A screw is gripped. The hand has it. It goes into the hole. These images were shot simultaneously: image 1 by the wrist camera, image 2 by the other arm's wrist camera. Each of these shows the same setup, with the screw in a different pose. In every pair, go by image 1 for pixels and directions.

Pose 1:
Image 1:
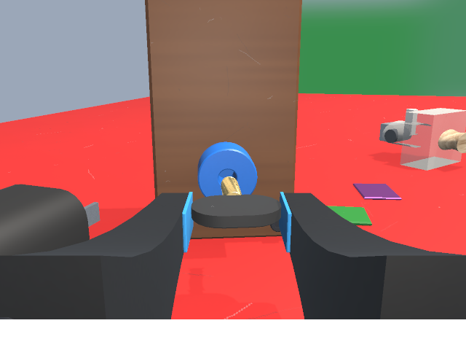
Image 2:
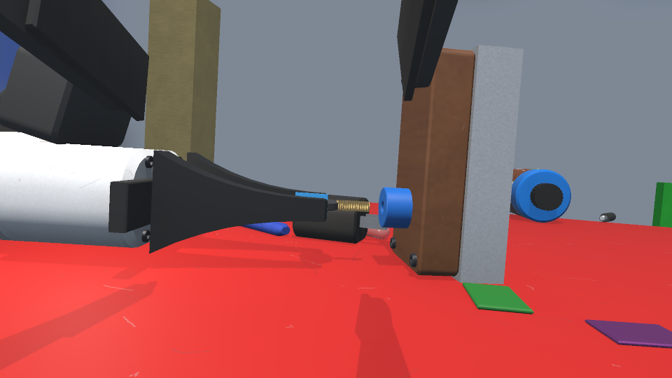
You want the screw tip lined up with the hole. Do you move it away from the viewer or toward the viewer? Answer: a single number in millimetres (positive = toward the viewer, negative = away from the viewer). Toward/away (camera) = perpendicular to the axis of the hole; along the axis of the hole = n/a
0.1
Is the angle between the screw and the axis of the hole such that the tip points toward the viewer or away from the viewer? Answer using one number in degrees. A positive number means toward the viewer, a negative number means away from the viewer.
0

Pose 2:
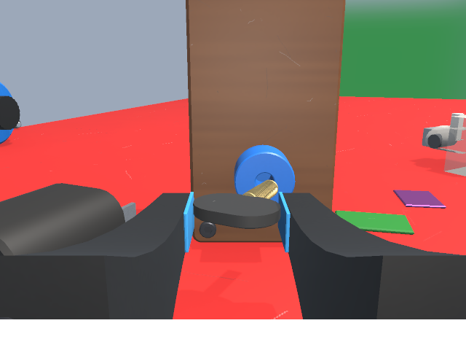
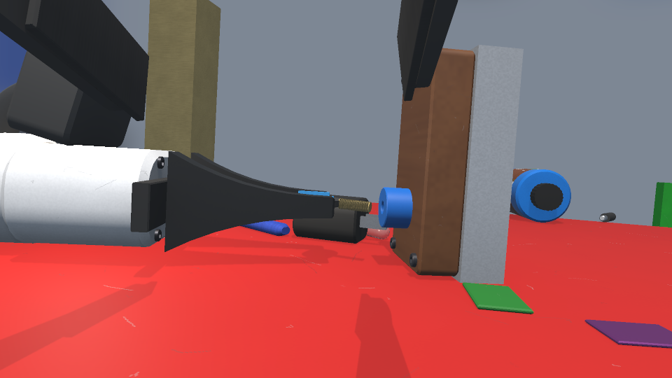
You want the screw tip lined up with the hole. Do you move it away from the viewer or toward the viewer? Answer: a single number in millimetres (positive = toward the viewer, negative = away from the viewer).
0.5
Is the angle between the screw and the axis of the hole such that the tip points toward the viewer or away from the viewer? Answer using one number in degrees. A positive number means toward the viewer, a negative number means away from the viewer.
-9

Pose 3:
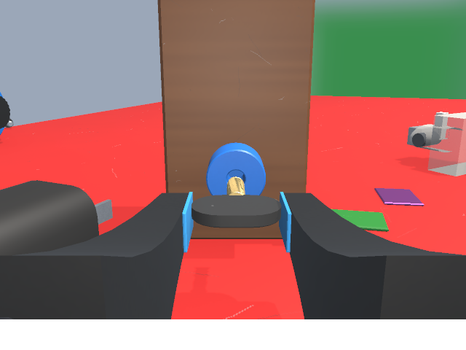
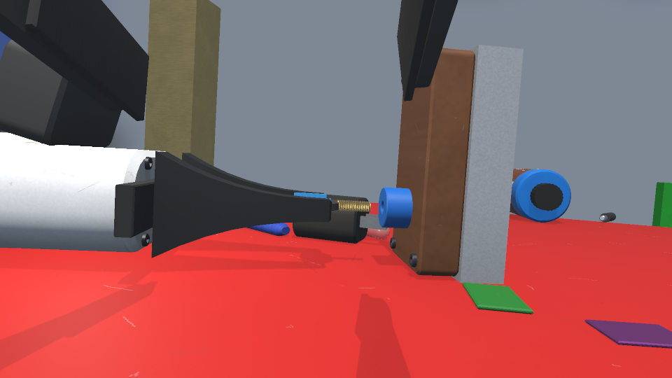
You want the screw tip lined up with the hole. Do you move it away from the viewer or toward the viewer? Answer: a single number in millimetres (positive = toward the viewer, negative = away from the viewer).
0.1
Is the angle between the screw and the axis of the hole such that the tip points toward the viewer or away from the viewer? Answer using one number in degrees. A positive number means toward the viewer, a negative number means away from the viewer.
0

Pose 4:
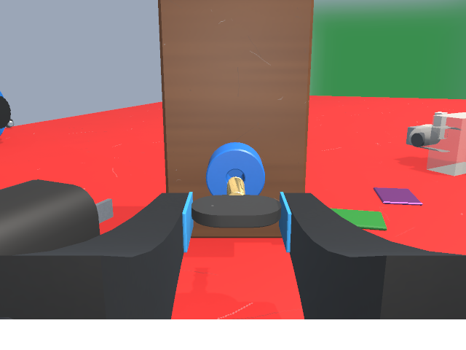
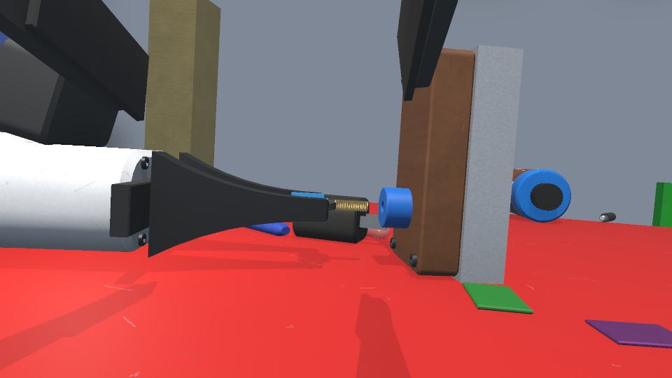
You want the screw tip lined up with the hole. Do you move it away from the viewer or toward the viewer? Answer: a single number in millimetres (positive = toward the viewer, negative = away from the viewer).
0.0
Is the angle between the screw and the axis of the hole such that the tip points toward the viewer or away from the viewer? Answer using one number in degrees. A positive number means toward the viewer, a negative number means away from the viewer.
0

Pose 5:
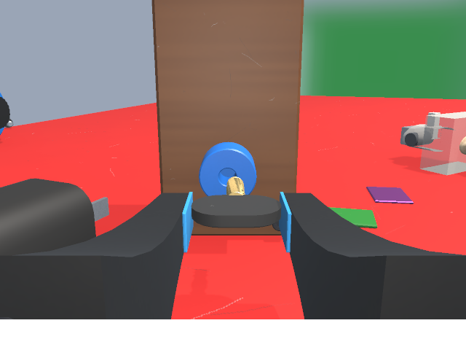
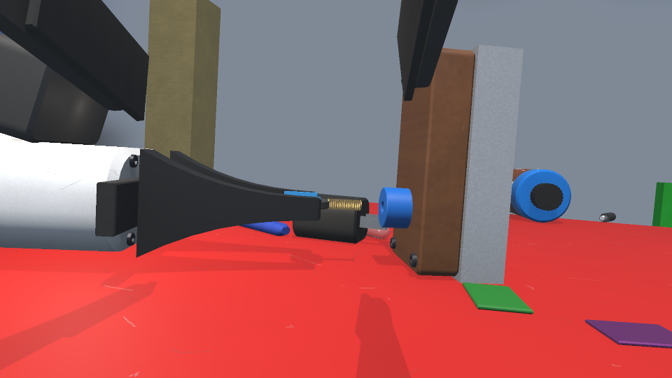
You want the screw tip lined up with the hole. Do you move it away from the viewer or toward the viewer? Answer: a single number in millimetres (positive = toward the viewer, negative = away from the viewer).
-0.6
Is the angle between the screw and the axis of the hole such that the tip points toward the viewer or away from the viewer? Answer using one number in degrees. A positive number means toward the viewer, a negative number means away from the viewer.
0
